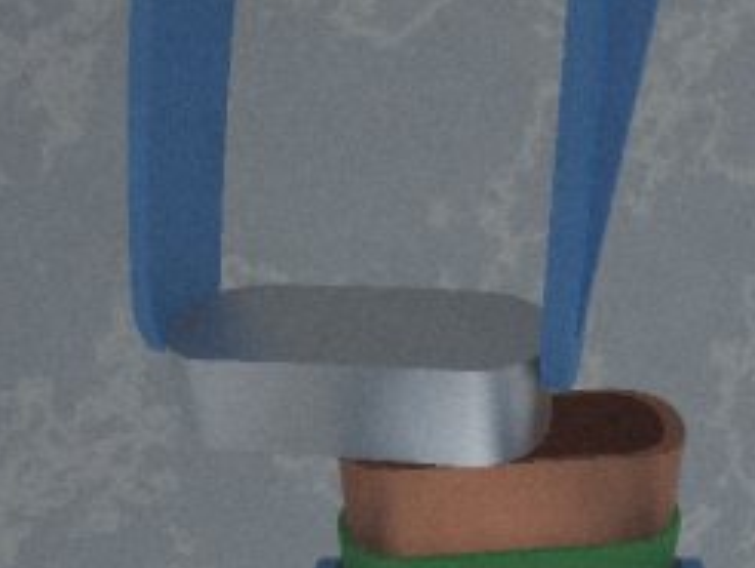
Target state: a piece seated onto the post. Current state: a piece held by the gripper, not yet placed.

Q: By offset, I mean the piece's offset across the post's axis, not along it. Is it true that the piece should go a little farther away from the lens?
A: No
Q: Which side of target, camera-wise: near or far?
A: Far.
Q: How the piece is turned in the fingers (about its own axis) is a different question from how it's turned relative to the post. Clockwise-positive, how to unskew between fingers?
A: +6°
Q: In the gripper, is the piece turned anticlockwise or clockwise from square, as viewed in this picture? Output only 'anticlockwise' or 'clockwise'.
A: anticlockwise
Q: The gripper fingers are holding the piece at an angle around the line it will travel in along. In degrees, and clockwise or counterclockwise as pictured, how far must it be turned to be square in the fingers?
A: 6 degrees, clockwise
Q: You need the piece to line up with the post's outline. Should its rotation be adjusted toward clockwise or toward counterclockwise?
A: It should be adjusted toward counterclockwise.
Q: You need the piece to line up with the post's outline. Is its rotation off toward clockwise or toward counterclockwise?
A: It's off toward clockwise.
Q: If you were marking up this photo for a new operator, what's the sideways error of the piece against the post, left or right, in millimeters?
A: Left, 25 mm
